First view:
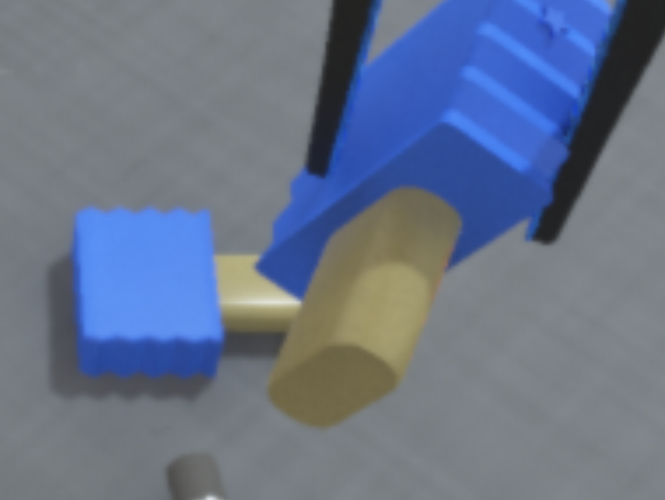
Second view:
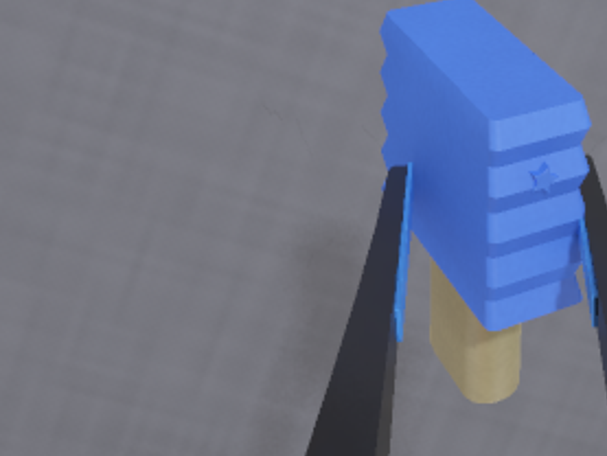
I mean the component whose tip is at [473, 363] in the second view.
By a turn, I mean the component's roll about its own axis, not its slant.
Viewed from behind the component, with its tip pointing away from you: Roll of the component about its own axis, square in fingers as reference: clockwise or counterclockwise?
counterclockwise
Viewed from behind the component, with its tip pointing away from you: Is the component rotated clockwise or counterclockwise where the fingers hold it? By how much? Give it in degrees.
counterclockwise, 25 degrees
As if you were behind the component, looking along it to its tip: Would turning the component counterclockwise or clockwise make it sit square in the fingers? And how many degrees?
clockwise, 25 degrees
